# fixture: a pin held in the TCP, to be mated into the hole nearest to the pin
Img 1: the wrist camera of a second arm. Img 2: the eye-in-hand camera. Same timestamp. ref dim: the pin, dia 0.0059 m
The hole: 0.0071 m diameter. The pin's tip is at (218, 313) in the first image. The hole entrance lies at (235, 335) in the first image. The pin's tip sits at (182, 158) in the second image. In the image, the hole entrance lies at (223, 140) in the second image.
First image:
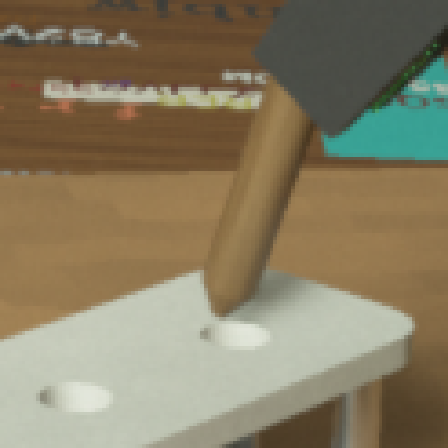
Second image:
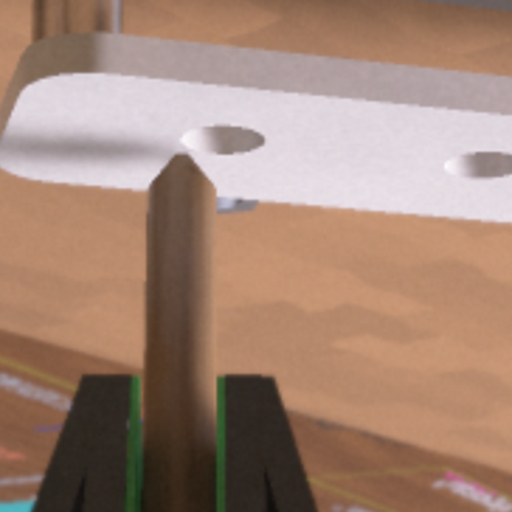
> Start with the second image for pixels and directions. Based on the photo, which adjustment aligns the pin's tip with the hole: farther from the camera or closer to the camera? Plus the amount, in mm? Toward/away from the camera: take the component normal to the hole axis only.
3.6 mm closer

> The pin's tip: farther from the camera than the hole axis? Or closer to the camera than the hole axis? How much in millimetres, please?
3.6 mm farther

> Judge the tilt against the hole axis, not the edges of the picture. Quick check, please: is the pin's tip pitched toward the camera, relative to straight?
No

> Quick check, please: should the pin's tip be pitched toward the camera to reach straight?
Yes

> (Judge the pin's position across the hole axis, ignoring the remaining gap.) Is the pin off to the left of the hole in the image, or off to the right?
It's off to the left.

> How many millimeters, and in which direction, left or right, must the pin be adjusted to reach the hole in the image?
3.5 mm, right
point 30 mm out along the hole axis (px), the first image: (245, 35)
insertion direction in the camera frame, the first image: [-0.09, 0.85, 0.52]
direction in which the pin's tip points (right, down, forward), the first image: [-0.36, 0.74, 0.58]
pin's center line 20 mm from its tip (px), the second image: (180, 357)
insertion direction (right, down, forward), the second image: [0.00, -0.98, 0.20]
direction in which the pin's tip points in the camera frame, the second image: [-0.01, -0.87, 0.49]
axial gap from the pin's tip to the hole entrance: 0.4 mm
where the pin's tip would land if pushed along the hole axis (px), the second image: (182, 154)
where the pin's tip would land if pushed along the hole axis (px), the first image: (218, 317)
